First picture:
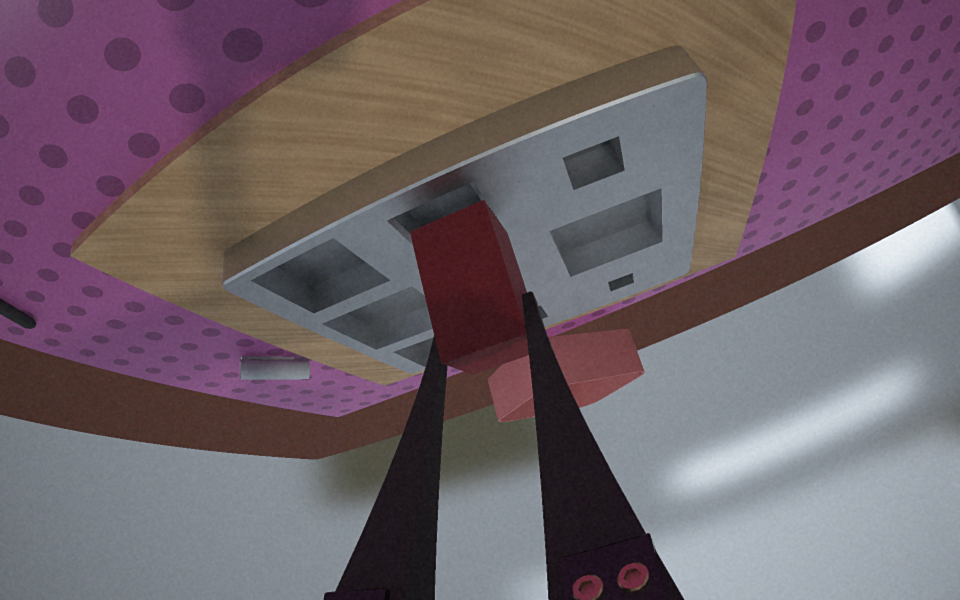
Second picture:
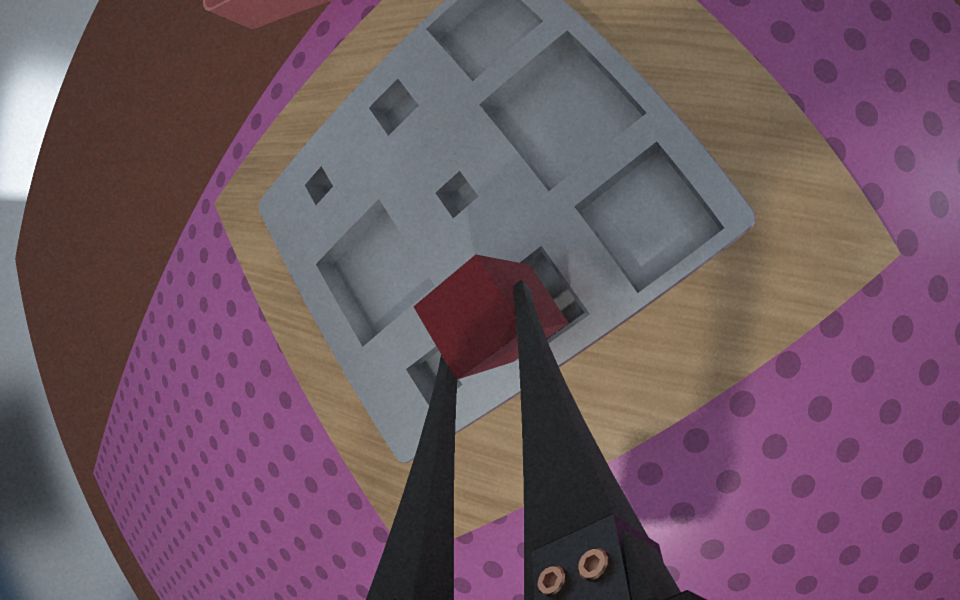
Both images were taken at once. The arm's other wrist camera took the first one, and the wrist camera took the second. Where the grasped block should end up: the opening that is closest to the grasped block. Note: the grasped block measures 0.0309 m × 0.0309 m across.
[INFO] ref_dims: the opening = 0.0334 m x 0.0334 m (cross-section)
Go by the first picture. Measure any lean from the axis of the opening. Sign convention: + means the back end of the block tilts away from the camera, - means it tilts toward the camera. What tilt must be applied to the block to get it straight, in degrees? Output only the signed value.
-4
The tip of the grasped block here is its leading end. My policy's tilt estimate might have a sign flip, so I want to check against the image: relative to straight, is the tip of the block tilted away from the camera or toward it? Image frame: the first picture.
The tip is tilted toward the camera.
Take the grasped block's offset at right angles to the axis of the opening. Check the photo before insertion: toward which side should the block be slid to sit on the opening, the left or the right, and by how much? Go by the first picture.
The left, 4.2 mm
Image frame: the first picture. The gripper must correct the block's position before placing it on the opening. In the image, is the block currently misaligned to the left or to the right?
To the right
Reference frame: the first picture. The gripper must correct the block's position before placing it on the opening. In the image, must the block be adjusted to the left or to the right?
To the left
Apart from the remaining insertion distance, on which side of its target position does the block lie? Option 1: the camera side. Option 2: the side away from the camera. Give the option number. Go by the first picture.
1
